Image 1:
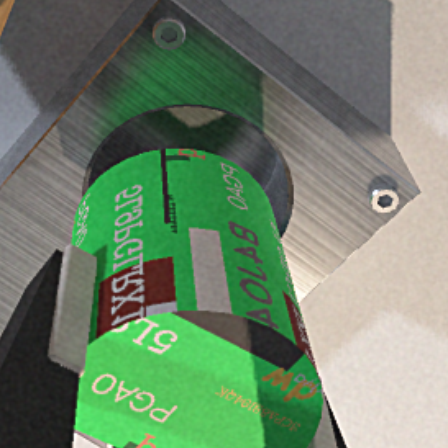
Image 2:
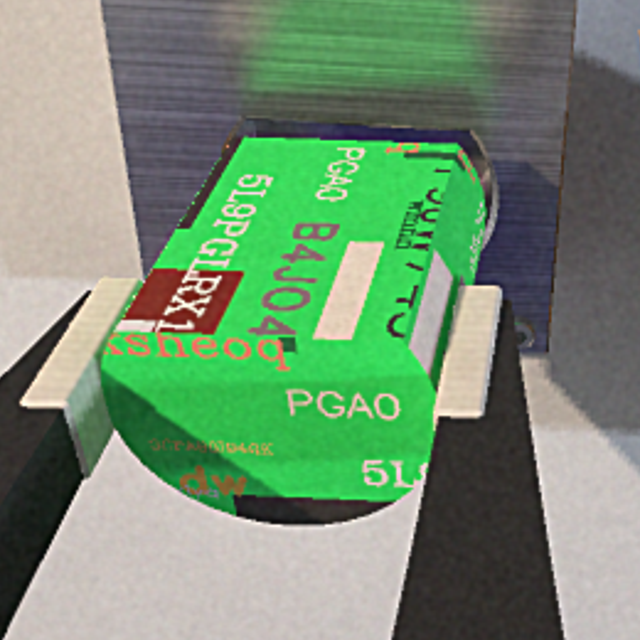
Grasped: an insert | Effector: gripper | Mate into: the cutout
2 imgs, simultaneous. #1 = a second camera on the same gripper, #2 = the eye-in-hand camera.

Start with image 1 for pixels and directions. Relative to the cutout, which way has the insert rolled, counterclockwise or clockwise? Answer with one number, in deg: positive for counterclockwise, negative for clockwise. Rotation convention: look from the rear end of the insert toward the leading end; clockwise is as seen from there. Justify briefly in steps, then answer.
Across its leading end, its midline runs from (89, 188) to (253, 277)
Matched to the cutout, that would run from (93, 183) to (248, 282)
So it's rolled about 4° counterclockwise
Answer: 4

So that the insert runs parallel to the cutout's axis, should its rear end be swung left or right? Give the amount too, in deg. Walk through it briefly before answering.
Leading end at (174, 234)
30 mm back along its center line: (183, 351)
If it were straight, that would be at (171, 344)
The difference has a component of 11.9 px right
At about 6.25 px/mm, that's 11.9 / 6.25 = 1.9 mm
Its rear end leans asin(1.9 / 30) = 4° that way, so its leading end points left
Answer: left, 4°

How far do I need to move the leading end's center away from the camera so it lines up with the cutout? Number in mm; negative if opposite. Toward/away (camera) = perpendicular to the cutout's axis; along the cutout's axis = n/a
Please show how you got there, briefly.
Image 1: leading end at (174, 234), cutout at (187, 199)
Image 2: leading end at (352, 205), cutout at (359, 195)
Let g be the gap along the axis, d the offset away from image 1's camera, and s the offset to the right in image 1
s ≈ -2.6 mm
In image 1 it looks 6.8 mm out along the axis: 0.53 g + 0.85 d + 0.01 s = 6.8
In image 2 it looks 1.6 mm out along the axis: 0.58 g - 0.51 d + 0.64 s = 1.6
Solving: g = 8.2 mm, d = 2.9 mm
Answer: -2.9

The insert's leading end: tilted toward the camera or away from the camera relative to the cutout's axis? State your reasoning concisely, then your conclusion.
Leading end at (174, 234)
30 mm back along its center line: (183, 351)
If it were straight, that would be at (171, 344)
The difference has a component of 7.3 px away from the camera
At about 4.9 px/mm, that's 7.3 / 4.9 = 1.5 mm
Its rear end leans asin(1.5 / 30) = 3° that way, so its leading end points toward the camera
Answer: toward
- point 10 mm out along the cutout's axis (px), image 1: (187, 227)
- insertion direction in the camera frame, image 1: [0.02, -0.38, 0.93]
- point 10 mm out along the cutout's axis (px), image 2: (350, 233)
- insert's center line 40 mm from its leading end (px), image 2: (277, 397)
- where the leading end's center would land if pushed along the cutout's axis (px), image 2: (360, 175)
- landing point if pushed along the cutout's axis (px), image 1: (174, 211)

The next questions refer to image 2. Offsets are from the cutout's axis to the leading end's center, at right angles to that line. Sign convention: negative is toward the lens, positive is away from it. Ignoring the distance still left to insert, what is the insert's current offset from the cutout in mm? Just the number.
-3.8

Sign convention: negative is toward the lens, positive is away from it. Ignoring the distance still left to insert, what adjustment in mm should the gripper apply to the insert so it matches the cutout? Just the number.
3.8
